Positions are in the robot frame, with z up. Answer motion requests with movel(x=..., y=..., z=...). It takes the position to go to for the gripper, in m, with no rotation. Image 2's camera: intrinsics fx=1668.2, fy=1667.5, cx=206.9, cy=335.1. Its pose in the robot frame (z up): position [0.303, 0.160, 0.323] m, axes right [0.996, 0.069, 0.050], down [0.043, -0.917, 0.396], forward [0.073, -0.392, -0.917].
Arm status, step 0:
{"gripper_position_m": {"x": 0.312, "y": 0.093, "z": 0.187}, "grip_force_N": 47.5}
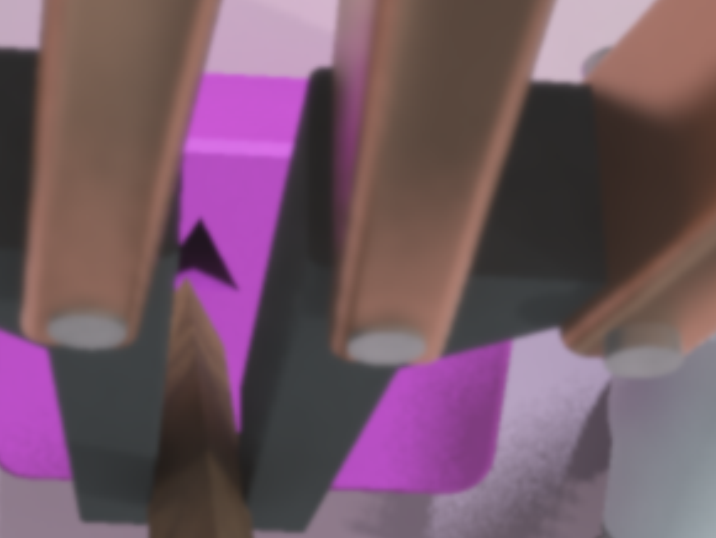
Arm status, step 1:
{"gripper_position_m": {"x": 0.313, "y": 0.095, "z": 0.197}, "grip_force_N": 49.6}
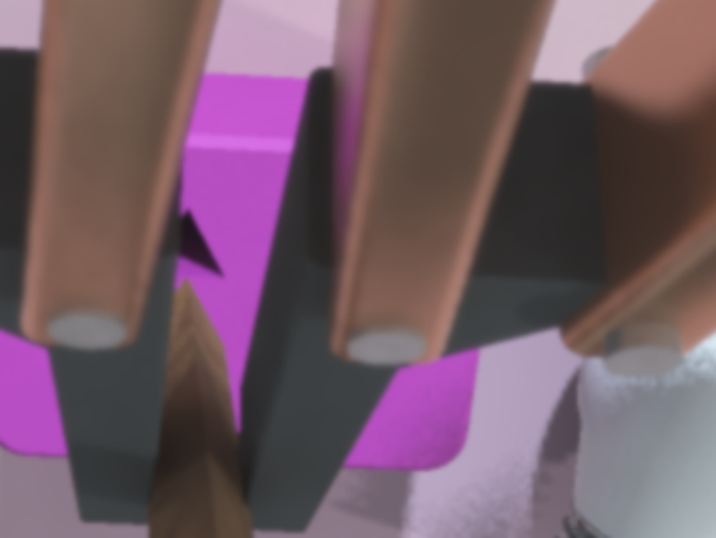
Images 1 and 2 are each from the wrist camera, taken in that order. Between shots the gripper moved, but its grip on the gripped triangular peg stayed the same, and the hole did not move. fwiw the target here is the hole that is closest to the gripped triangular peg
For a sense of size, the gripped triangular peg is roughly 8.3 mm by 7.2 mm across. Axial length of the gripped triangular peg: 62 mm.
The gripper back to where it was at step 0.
movel(x=0.312, y=0.093, z=0.187)

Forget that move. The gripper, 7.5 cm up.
movel(x=0.313, y=0.095, z=0.272)

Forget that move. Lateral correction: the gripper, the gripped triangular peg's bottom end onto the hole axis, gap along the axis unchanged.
movel(x=0.314, y=0.097, z=0.197)
